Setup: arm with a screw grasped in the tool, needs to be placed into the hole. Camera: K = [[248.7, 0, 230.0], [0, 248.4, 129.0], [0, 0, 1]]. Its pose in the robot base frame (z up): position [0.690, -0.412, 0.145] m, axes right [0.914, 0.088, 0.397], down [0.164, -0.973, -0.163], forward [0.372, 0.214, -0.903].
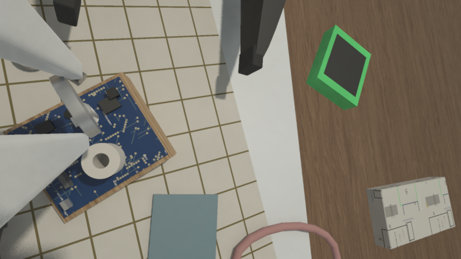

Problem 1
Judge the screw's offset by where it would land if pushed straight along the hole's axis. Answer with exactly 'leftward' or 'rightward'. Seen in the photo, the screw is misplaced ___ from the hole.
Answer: leftward
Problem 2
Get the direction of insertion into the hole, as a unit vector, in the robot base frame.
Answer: [0.16, 0.13, -0.98]
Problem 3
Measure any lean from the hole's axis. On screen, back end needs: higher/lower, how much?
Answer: Lower, 4°
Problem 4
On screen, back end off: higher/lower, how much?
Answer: Higher, 4°
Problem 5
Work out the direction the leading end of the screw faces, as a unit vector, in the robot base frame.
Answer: [0.06, 0.04, -1.00]
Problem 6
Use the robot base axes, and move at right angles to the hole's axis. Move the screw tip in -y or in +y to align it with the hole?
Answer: -y
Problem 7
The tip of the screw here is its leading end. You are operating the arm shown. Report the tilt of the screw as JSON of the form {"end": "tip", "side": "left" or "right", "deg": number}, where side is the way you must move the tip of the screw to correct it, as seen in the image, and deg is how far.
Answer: {"end": "tip", "side": "right", "deg": 6}
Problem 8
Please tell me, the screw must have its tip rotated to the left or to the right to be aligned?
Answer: To the right.
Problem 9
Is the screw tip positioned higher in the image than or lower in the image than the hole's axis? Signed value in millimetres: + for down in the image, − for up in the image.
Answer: -22.2
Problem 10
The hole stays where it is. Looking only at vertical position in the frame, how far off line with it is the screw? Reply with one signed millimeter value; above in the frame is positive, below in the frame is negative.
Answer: +22.2 mm
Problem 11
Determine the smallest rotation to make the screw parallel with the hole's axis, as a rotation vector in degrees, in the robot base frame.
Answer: [5, -6, 0]
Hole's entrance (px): [100, 160]
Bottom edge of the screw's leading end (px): [90, 126]
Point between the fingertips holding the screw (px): [78, 106]
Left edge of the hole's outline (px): [92, 161]
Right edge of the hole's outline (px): [109, 160]
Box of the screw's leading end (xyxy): [82, 111, 98, 126]
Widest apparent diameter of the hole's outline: 17 px
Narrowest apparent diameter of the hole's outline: 15 px
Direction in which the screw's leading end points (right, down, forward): [-0.33, 0.13, 0.93]
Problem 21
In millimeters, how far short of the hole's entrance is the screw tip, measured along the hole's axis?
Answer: Unclear from nearly end-on: roughly 0 to 15 mm. A side view would help.
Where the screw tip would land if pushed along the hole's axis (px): [92, 119]
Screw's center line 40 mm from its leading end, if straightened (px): [56, 108]
